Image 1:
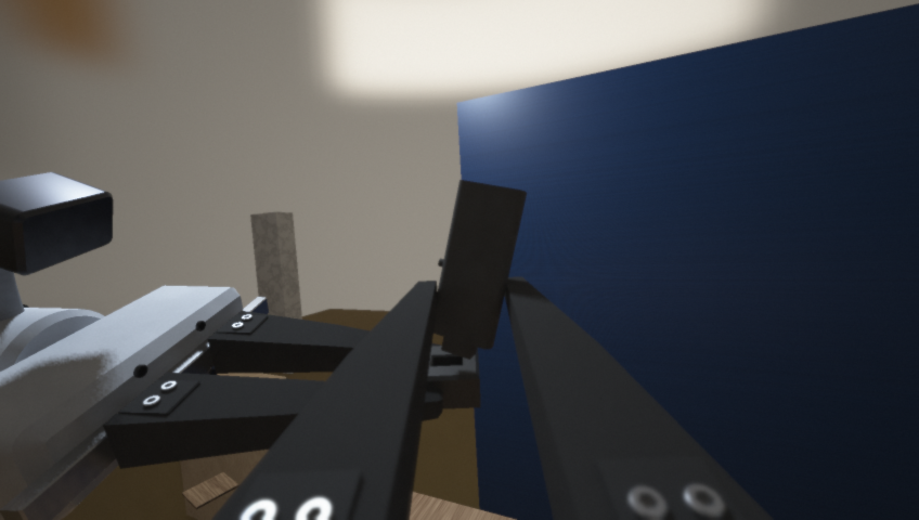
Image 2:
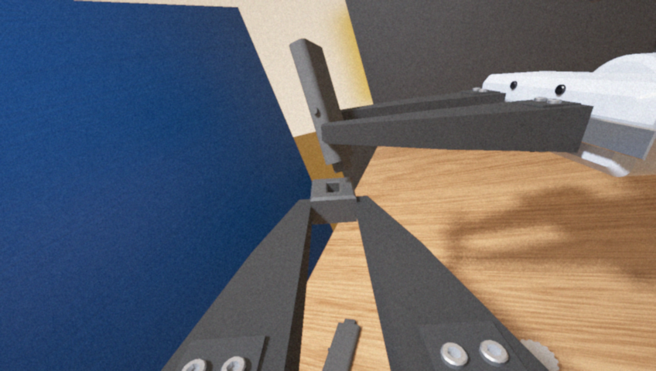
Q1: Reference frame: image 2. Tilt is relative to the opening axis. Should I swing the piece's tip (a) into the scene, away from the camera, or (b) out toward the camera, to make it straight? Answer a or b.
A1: a
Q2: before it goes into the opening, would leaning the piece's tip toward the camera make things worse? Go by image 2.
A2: yes
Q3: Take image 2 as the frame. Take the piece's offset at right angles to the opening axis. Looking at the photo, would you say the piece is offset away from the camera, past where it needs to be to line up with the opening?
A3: Yes
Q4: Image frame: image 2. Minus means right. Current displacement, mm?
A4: -6 mm
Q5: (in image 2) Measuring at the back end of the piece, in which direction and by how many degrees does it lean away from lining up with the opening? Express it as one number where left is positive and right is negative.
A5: +14°
